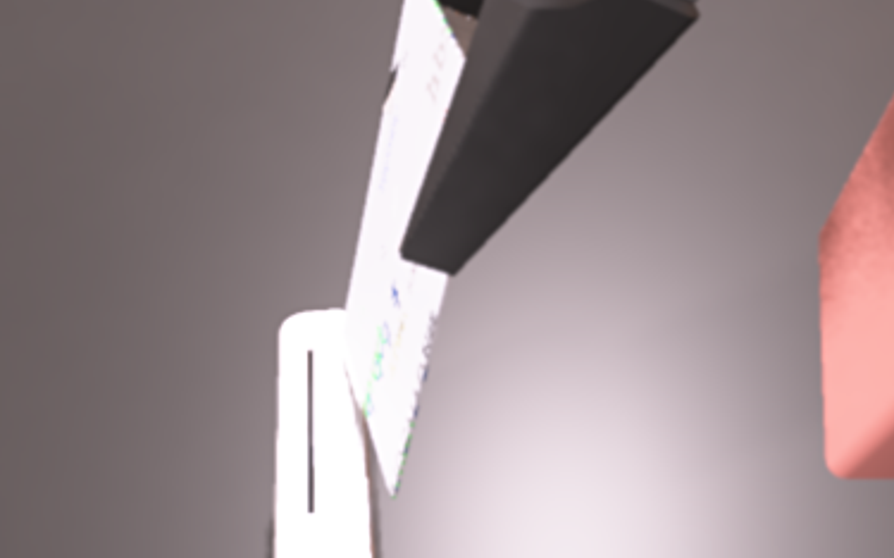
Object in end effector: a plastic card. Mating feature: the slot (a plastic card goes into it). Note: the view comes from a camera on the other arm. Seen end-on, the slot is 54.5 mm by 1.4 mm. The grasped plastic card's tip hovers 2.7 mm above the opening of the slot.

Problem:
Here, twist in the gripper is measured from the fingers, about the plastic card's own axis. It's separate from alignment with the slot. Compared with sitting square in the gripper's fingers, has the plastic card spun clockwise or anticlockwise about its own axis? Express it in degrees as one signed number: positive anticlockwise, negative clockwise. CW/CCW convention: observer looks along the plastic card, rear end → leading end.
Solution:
10

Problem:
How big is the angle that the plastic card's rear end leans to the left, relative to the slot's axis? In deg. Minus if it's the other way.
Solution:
-15

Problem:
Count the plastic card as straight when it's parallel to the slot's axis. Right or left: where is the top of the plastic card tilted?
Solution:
right

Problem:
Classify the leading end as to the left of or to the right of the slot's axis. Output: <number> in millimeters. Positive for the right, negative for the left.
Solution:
12.5

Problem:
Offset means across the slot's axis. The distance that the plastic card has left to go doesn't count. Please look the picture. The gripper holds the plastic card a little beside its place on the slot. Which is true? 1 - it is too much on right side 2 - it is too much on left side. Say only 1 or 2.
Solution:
1

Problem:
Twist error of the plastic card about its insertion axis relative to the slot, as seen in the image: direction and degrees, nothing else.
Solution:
counterclockwise 10°

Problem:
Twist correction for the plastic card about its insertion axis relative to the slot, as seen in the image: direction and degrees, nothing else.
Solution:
clockwise 10°
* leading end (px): (367, 411)
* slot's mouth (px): (310, 425)
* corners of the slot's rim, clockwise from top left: (307, 351), (313, 351), (314, 509), (307, 510)
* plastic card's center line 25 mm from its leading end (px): (387, 317)
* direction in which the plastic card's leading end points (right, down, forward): [-0.23, 0.71, 0.67]
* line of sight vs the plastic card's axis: 51°
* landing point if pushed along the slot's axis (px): (368, 420)
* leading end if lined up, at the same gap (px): (308, 415)
